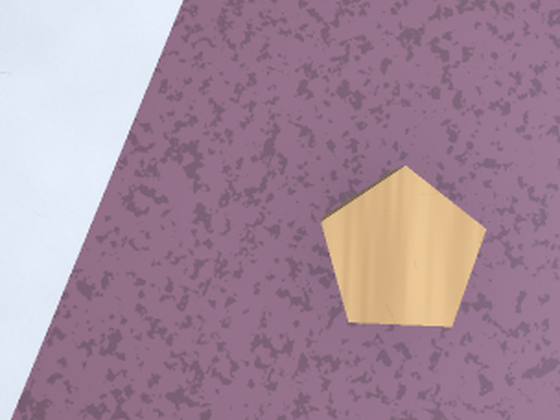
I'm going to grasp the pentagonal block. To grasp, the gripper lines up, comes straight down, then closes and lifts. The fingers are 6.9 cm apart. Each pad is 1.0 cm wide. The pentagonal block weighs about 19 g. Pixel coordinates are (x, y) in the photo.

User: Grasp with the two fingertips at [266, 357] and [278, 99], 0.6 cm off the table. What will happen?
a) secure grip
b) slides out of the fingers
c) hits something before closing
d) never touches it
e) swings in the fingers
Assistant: d
